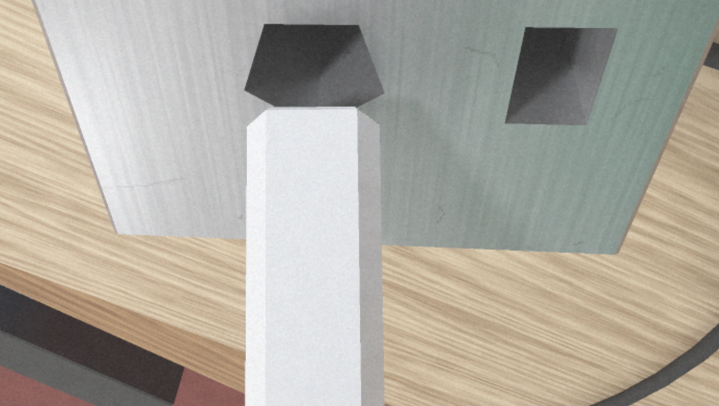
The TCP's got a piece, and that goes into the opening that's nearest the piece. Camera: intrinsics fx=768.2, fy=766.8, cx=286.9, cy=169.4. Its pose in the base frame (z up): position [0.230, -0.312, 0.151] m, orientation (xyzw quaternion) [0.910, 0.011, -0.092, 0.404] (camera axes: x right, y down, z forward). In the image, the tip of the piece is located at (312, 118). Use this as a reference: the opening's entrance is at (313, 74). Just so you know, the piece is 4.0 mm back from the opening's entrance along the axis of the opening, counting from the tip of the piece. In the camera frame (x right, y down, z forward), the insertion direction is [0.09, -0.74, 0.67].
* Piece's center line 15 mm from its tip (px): (313, 270)
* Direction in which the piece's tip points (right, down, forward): [0.00, -0.99, 0.13]
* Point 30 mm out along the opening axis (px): (284, 338)
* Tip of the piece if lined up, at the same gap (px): (310, 100)
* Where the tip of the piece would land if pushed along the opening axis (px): (315, 92)

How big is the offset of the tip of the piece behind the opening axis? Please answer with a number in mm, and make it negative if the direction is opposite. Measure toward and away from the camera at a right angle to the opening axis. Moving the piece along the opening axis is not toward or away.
2.4

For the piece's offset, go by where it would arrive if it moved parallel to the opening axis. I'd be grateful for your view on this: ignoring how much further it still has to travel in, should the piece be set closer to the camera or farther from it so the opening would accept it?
closer

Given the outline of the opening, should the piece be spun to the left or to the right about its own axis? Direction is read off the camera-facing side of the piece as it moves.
Left

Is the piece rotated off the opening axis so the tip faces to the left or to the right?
Left

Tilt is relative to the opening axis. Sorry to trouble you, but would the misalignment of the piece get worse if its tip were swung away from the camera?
No

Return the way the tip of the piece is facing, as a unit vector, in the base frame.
[-0.12, 0.57, -0.81]

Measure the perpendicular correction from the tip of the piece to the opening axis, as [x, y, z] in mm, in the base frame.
[-0.2, 2.4, 0.0]

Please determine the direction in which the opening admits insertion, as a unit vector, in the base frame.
[-0.09, 0.00, -1.00]

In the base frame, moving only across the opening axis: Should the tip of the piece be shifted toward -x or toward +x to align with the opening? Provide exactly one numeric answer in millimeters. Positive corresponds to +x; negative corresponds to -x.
-0.2
